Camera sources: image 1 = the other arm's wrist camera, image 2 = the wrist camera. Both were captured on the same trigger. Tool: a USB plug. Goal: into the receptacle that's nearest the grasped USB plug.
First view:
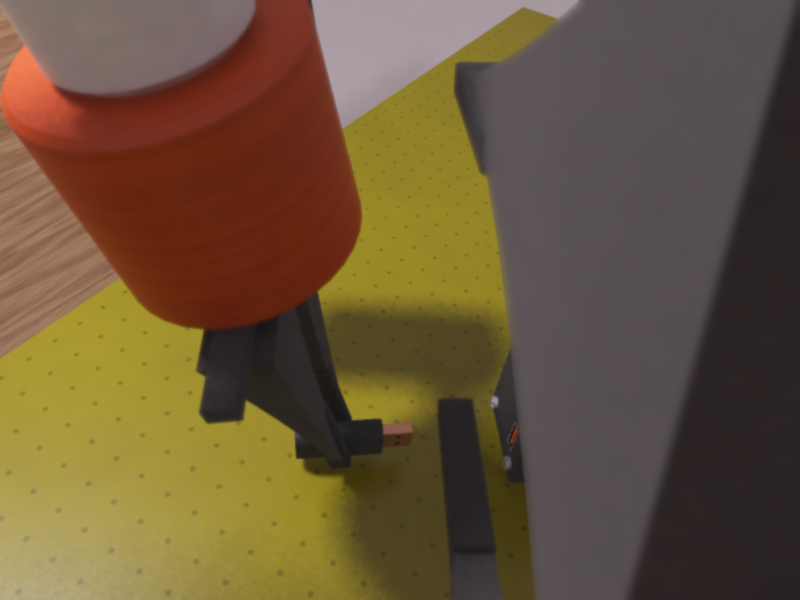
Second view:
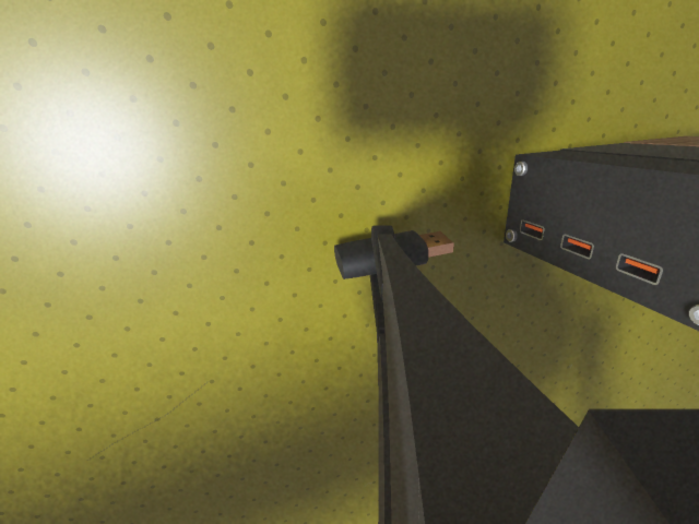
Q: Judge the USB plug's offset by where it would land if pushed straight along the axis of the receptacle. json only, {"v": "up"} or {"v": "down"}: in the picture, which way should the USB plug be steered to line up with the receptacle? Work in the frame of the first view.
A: {"v": "down"}

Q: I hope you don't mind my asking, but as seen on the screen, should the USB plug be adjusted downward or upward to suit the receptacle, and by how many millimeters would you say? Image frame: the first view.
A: Downward, 0.6 mm

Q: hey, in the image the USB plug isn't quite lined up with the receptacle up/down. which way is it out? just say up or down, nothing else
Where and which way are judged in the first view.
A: up

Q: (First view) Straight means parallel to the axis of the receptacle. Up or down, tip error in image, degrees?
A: Up 4°

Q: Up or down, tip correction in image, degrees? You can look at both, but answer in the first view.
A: Down 4°
